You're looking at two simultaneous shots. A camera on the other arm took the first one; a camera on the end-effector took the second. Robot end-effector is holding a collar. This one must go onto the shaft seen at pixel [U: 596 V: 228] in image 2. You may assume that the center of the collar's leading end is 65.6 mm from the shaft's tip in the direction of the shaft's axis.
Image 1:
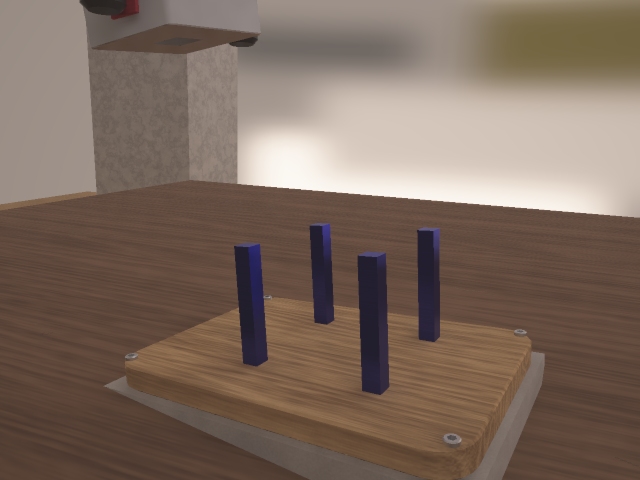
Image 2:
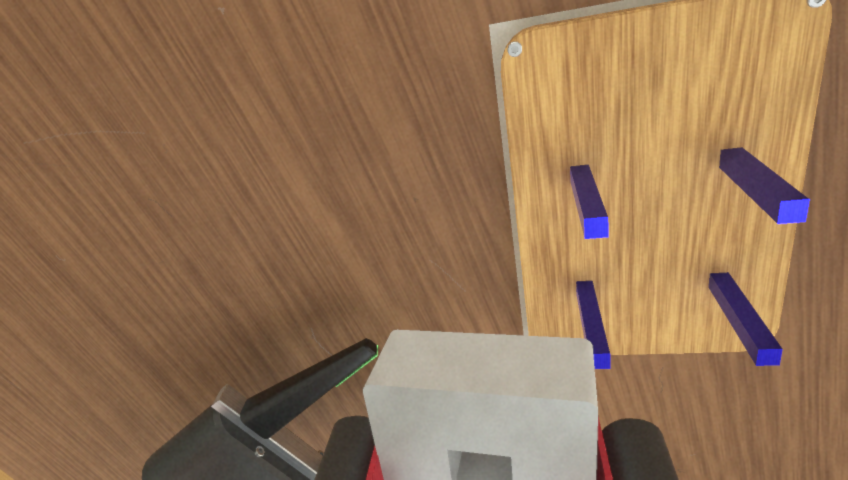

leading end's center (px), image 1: x=178, y=41
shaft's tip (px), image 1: x=247, y=244
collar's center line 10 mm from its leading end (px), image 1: x=172, y=5
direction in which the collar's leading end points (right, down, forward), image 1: [0.11, 0.97, 0.22]
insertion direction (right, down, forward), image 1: [0.05, 0.98, 0.17]
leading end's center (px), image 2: x=491, y=409
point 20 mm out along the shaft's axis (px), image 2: x=607, y=263
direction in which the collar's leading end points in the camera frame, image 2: [0.24, -0.44, 0.86]
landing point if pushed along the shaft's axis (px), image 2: x=501, y=244
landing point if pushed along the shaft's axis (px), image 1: x=198, y=261
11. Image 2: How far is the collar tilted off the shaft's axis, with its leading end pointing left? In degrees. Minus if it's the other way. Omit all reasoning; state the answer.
-4
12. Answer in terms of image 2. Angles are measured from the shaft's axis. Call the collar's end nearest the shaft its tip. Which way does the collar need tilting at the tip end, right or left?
Left
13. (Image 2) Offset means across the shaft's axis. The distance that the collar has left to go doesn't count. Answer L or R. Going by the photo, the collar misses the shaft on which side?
L
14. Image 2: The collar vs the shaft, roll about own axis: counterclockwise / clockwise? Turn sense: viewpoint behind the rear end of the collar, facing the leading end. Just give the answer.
clockwise
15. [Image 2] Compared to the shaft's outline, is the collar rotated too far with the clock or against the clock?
with
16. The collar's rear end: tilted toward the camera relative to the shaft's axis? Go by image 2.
yes
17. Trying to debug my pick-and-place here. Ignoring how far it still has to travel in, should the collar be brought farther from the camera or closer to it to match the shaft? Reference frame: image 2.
Closer
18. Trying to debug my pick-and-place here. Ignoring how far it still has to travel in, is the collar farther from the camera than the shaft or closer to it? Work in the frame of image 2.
Farther
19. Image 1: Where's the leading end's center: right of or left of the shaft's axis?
left
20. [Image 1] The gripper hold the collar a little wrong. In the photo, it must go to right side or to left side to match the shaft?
Right side
